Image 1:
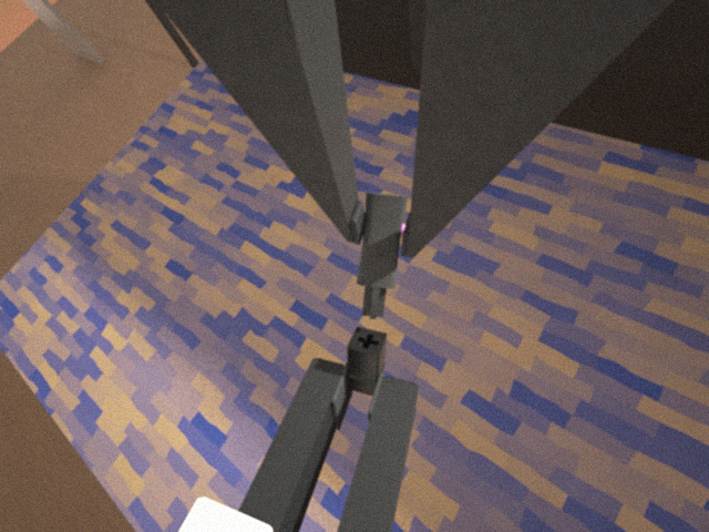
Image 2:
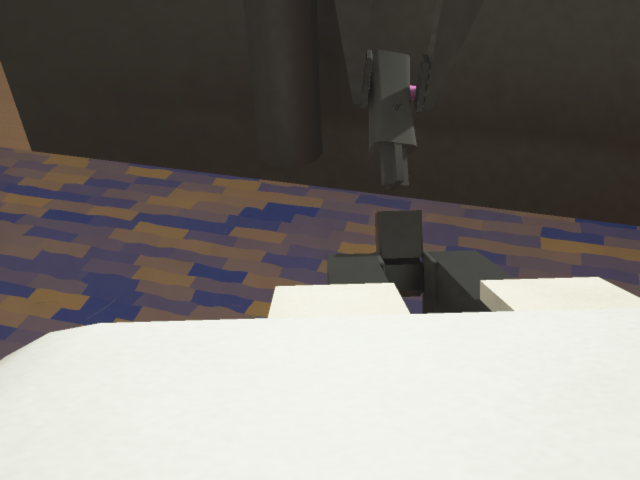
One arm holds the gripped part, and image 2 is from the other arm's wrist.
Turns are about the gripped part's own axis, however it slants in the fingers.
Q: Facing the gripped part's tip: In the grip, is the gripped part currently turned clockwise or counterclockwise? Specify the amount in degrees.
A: 16° clockwise
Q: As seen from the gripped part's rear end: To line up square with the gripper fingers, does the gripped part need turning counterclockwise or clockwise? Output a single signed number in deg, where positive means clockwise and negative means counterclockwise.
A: 16
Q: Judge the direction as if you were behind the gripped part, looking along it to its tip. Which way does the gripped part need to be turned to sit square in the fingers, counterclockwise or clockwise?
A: Clockwise
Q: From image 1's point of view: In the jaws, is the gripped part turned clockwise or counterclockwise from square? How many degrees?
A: 16° counterclockwise
